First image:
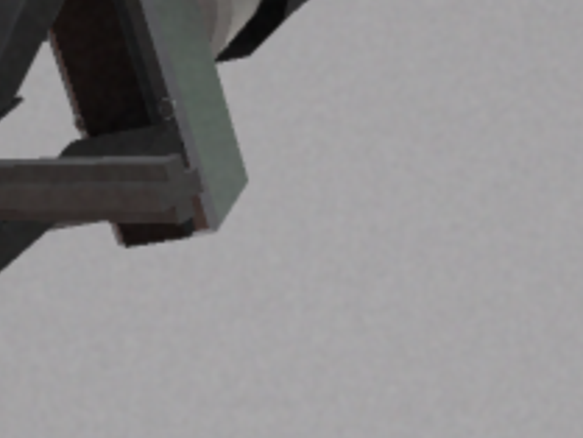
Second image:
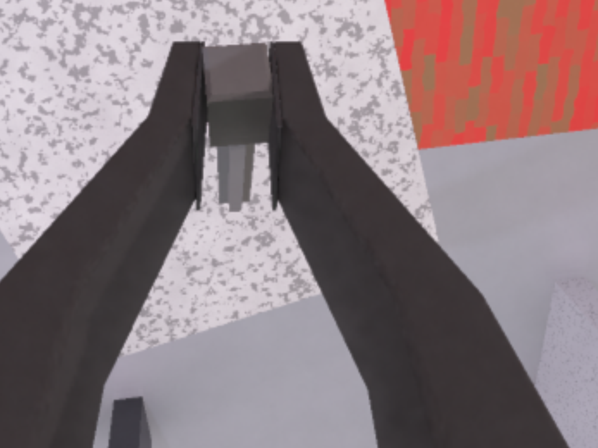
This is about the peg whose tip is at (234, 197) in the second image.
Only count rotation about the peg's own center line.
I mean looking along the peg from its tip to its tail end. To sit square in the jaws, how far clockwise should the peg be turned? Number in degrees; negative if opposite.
-6
